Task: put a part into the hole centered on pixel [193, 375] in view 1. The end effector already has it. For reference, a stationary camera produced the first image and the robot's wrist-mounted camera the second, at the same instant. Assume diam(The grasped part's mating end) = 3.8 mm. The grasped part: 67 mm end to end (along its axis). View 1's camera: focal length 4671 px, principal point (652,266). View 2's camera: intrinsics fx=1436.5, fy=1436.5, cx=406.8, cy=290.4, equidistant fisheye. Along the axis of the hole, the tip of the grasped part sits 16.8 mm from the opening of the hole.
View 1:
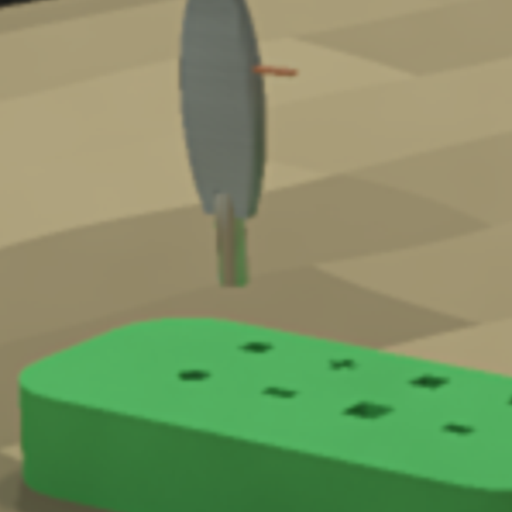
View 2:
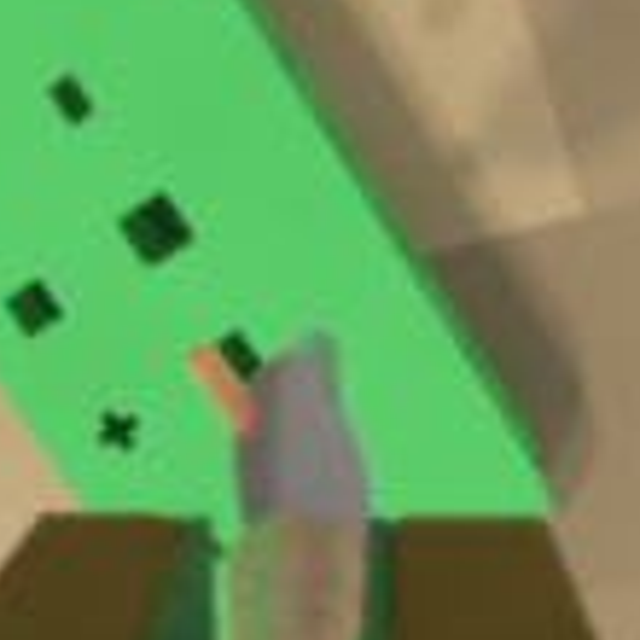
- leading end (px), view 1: (234,283)
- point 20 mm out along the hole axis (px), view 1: (189,222)
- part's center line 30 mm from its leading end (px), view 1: (219,44)
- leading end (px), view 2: (316,352)
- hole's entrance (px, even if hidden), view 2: (322,478)
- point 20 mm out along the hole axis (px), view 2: (308,574)
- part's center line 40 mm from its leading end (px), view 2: (294,604)
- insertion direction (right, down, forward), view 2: [0.00, -0.25, 0.97]
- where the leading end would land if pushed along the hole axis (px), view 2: (328,296)
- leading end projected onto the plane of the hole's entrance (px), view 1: (237,414)
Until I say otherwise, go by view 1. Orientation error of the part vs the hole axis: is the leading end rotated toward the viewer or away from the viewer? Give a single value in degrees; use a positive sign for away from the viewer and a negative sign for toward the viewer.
-1
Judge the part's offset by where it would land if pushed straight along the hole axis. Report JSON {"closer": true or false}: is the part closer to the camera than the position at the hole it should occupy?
{"closer": true}
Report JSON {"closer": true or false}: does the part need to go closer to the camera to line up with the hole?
{"closer": false}
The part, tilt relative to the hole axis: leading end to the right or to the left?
right
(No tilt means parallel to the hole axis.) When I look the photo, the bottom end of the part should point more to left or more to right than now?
left
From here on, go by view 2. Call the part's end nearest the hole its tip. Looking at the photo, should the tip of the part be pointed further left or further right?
It should be pointed further right.
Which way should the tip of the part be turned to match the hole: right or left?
Right
